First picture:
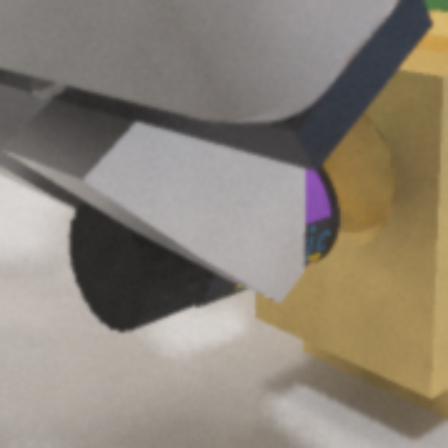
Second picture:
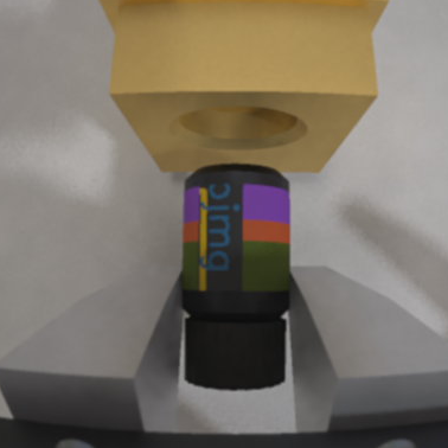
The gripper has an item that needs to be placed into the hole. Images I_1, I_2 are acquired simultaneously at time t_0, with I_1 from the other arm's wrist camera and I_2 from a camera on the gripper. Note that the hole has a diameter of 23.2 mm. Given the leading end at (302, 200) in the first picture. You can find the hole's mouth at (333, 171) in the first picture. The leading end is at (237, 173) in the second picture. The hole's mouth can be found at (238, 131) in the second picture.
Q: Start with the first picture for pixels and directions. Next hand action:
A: Move the item 3.1 mm up in the image and 1.7 mm toward the camera. Then push it straight in.
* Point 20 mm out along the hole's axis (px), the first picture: (250, 198)
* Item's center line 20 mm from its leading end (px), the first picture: (213, 230)
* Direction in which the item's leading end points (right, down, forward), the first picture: [0.75, -0.19, 0.63]
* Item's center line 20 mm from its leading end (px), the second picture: (236, 274)
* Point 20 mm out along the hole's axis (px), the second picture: (237, 233)
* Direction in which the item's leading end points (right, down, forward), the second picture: [0.01, -1.00, 0.09]
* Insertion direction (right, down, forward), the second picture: [0.00, -1.00, 0.10]
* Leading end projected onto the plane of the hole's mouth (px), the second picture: (237, 136)
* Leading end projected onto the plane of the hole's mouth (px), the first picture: (332, 190)
